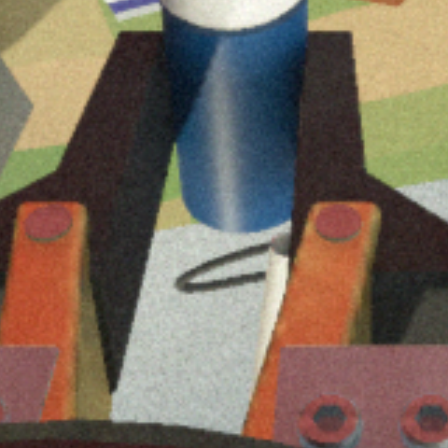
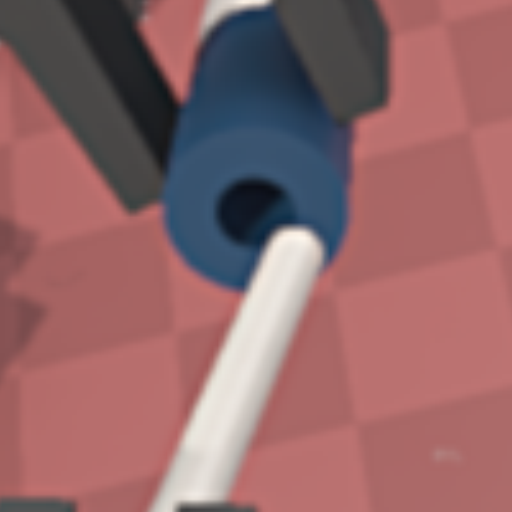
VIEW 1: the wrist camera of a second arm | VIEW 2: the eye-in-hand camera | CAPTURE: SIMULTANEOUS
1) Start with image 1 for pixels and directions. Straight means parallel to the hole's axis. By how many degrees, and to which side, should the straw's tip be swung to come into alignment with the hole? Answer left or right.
9 degrees, left
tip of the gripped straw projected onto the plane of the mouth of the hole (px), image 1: [284, 184]
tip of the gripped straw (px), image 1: [287, 245]
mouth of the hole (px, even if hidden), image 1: [248, 185]
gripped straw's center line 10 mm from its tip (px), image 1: [280, 298]
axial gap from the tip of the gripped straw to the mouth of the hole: 1.13 cm
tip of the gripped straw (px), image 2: [296, 253]
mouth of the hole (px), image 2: [255, 213]
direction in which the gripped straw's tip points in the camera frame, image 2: [0.21, -0.48, 0.85]
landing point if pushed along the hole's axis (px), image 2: [302, 195]
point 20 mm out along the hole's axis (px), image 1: [256, 289]
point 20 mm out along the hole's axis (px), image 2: [240, 321]
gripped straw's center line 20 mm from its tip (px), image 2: [245, 372]
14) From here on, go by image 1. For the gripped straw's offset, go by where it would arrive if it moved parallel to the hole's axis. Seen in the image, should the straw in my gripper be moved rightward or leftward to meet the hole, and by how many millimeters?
Leftward, 4.9 mm
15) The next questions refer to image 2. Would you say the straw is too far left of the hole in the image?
No
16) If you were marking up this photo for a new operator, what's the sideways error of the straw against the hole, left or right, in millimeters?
Right, 4.2 mm
